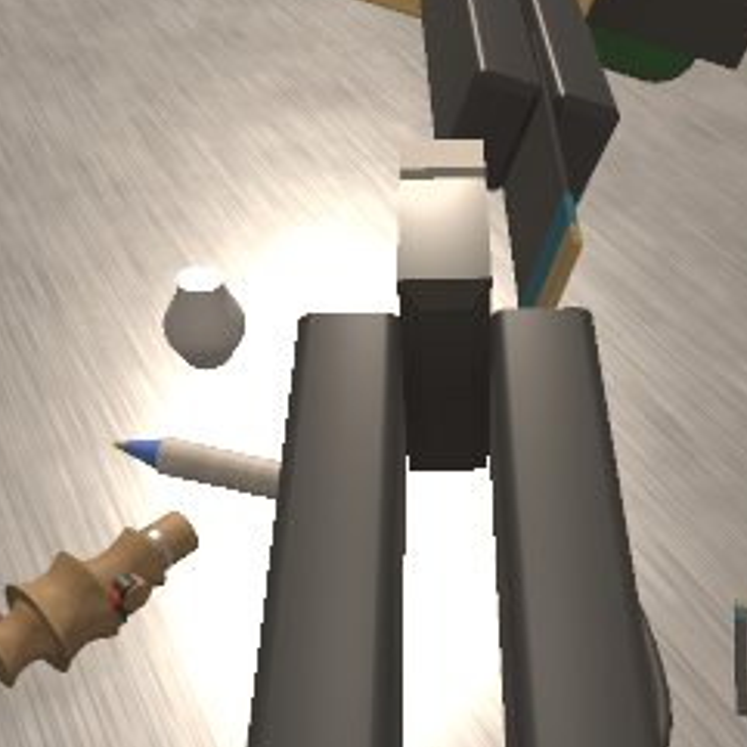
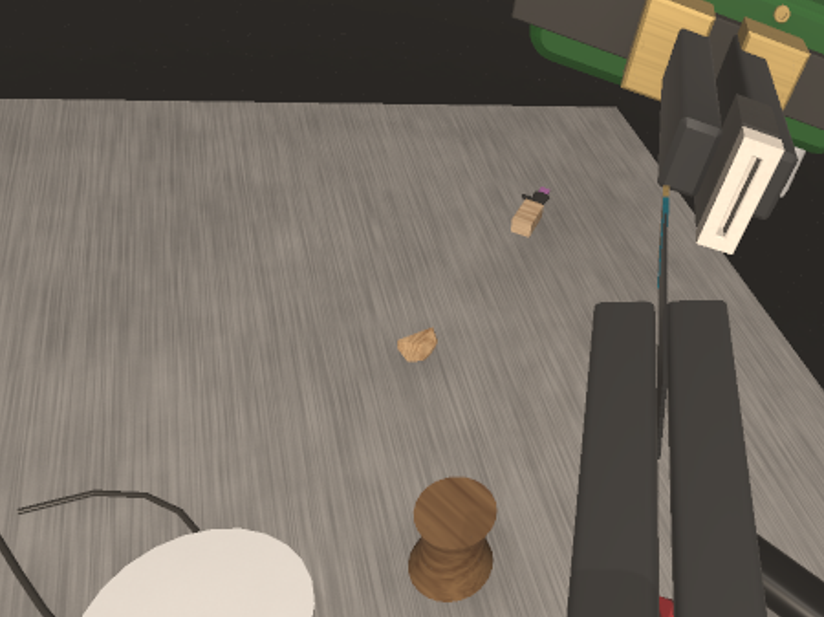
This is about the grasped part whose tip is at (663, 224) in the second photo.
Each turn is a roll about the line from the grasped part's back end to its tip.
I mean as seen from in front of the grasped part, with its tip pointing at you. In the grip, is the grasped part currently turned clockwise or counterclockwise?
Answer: counterclockwise
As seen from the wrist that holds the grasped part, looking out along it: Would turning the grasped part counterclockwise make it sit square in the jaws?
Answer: yes
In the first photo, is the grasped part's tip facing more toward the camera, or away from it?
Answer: toward
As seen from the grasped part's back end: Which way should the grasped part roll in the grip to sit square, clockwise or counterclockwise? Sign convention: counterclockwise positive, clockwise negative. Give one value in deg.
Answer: 4
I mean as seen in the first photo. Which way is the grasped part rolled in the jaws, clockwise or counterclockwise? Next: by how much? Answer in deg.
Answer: counterclockwise, 4 degrees
